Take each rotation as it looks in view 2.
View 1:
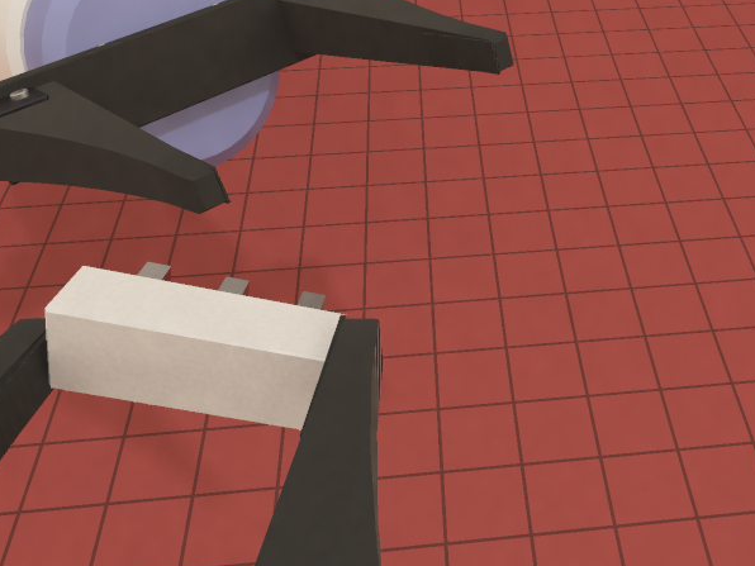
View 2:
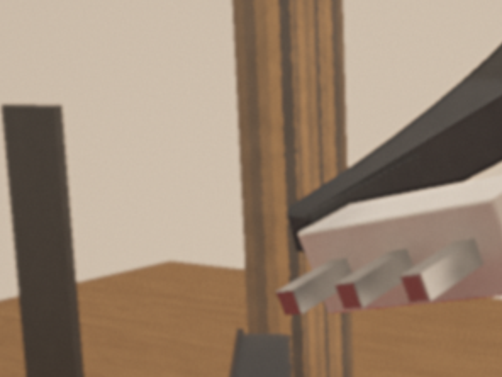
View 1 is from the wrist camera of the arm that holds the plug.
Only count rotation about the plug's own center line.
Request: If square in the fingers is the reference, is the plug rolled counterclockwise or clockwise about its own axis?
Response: counterclockwise

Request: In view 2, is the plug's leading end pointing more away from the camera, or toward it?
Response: toward

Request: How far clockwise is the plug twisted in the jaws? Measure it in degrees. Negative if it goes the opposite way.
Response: -13

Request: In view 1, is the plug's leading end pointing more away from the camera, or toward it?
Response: away
